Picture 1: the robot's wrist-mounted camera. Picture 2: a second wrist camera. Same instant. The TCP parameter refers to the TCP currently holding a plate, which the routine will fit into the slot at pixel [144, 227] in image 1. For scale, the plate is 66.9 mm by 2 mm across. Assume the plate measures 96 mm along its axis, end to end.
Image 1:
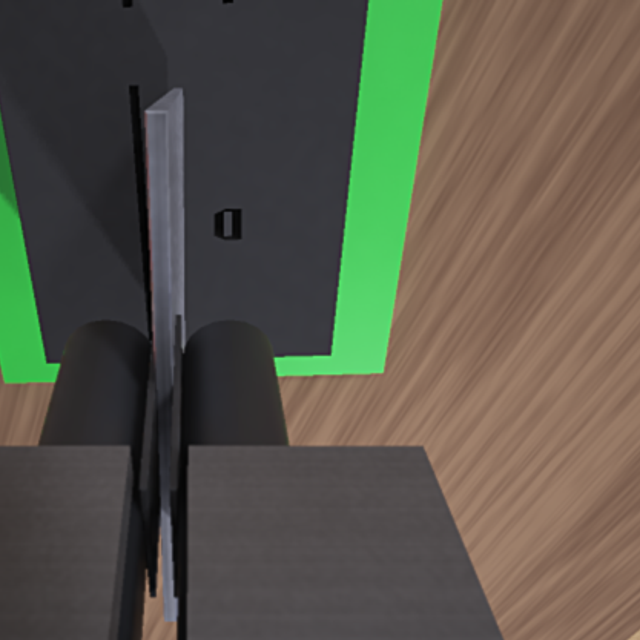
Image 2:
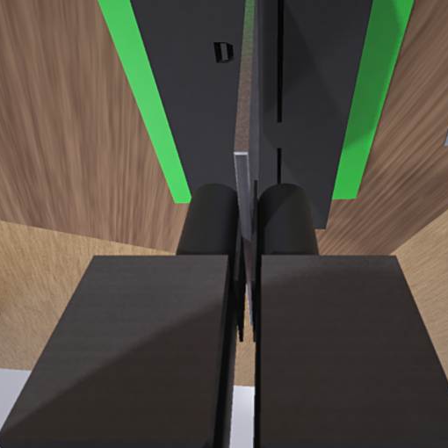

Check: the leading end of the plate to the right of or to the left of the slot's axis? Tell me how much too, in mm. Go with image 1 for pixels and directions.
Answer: 10.0 mm right

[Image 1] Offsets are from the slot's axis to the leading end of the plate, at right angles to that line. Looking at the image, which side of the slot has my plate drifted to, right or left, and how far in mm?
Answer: Right, 10.0 mm

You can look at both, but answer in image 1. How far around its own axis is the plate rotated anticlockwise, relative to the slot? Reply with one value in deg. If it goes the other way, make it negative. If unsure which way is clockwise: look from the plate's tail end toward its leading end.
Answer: -1.8

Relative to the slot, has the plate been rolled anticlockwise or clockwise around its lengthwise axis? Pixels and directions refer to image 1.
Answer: clockwise

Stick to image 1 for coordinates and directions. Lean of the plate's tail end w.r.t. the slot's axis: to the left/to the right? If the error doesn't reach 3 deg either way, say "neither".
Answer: neither

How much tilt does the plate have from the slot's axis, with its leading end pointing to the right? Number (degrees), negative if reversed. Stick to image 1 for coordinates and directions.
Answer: -0.2

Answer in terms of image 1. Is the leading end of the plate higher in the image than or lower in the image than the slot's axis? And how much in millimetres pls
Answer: 0.3 mm lower
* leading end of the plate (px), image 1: [180, 234]
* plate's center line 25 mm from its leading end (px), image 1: [178, 261]
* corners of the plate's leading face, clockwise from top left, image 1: [174, 92], [183, 92], [184, 347], [177, 347]
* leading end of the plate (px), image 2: [255, 57]
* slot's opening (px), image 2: [280, 50]
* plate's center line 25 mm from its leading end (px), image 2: [254, 93]
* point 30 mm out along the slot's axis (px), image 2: [283, 91]
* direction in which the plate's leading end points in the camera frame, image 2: [0.00, -0.82, 0.58]
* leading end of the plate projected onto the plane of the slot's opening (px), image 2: [255, 50]
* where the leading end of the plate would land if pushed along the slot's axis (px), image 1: [180, 228]
